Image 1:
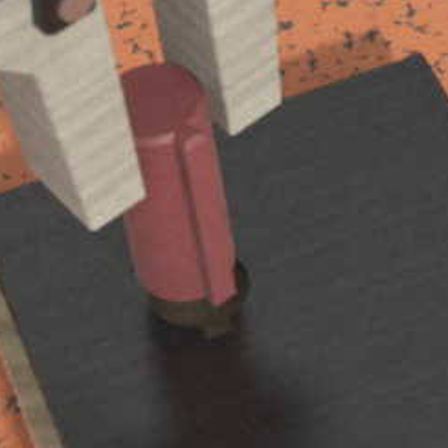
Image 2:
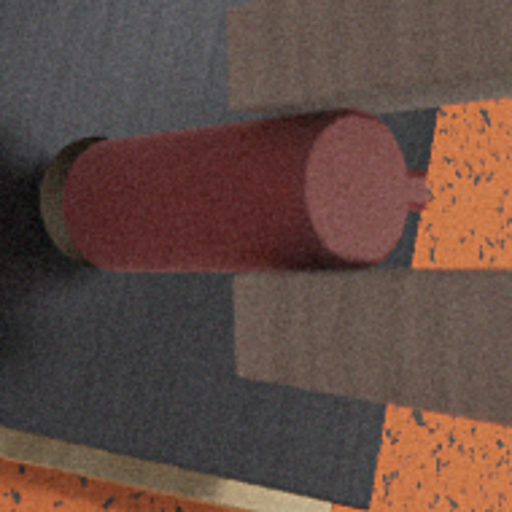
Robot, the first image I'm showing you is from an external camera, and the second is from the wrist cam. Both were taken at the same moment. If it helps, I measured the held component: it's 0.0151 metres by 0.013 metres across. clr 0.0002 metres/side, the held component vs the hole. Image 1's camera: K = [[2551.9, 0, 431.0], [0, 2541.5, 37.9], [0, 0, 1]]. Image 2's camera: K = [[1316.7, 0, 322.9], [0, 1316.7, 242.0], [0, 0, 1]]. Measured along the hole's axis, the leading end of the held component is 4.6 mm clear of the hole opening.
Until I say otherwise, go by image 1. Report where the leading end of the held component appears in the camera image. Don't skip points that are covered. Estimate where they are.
(185, 263)
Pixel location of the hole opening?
(198, 287)
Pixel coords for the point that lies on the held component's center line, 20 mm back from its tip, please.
(166, 170)
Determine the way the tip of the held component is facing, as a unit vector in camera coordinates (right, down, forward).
[0.05, 0.65, 0.76]
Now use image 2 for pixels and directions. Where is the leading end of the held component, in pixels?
(115, 205)
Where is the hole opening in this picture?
(100, 202)
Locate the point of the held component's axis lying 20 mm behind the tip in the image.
(246, 196)
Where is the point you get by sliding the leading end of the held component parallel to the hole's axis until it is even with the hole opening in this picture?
(93, 209)
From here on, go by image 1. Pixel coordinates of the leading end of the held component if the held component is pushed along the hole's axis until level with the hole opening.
(189, 286)
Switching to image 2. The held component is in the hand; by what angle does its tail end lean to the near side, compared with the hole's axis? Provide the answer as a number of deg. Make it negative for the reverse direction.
-3
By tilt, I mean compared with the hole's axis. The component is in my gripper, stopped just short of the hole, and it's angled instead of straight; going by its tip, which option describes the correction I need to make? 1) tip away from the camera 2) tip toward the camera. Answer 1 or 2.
1
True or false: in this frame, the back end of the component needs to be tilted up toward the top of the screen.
True
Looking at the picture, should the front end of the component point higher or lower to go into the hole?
lower
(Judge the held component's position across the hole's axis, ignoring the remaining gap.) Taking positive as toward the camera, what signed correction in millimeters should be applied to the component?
-1 mm
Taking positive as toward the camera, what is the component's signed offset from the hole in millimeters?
+1 mm
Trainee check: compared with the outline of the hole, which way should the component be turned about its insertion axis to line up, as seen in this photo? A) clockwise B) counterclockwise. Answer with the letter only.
A
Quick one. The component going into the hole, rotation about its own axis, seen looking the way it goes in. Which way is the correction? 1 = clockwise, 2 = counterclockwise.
1
